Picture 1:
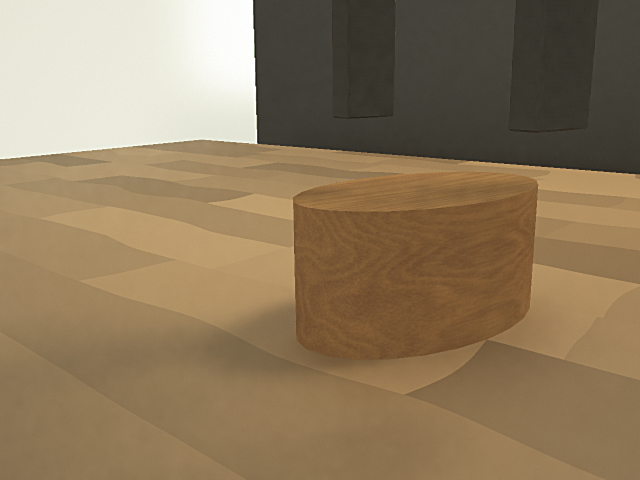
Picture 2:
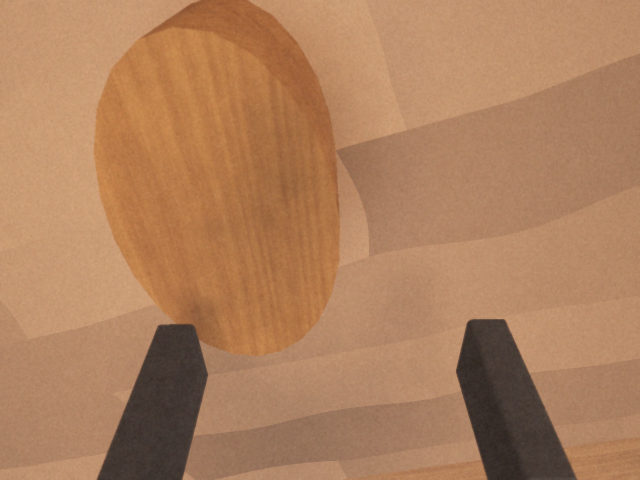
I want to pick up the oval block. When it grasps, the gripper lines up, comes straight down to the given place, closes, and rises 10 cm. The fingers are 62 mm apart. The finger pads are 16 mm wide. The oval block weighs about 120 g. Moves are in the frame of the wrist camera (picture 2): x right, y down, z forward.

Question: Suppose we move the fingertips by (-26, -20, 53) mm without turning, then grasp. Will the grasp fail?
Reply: No

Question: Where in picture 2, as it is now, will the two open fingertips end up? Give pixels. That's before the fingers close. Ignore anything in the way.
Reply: (167, 257) and (340, 254)

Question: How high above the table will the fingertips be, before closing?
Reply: 14 mm

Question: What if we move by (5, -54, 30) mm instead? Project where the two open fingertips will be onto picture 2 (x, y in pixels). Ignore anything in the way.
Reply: (243, 150) and (444, 145)

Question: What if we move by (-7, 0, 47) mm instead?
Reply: (218, 317) and (398, 314)

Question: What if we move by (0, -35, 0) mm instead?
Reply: (202, 207) and (460, 201)

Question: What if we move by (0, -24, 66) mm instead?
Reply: (246, 247) and (407, 244)

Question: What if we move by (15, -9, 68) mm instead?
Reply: (284, 285) and (444, 282)

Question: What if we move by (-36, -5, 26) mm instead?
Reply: (105, 312) and (312, 309)

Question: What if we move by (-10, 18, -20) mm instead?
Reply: (124, 465) and (439, 462)
